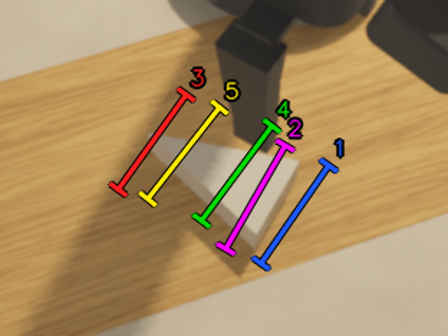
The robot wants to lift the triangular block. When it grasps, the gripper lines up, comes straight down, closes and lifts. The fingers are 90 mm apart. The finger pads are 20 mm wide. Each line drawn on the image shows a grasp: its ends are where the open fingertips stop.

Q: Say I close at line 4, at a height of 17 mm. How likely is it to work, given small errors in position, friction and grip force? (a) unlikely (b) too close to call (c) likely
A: c
